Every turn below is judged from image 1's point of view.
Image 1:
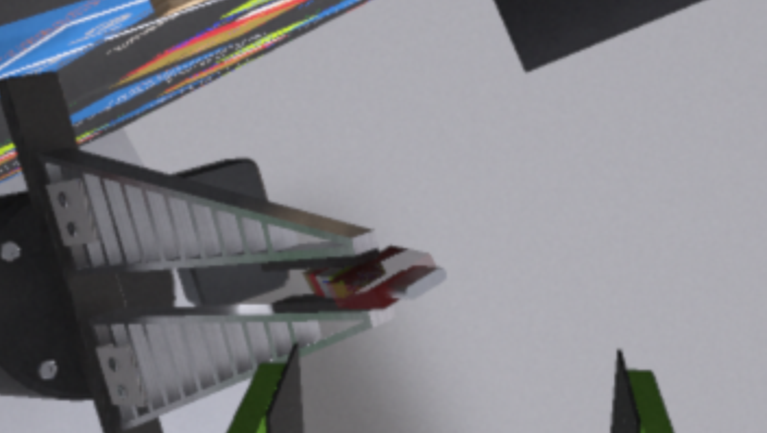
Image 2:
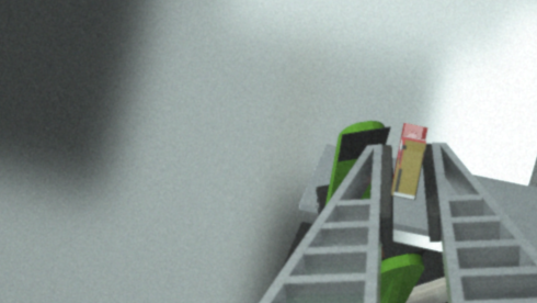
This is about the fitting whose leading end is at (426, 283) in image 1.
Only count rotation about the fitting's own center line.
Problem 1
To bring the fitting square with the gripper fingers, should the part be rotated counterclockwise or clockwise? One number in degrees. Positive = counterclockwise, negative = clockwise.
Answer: -13.6
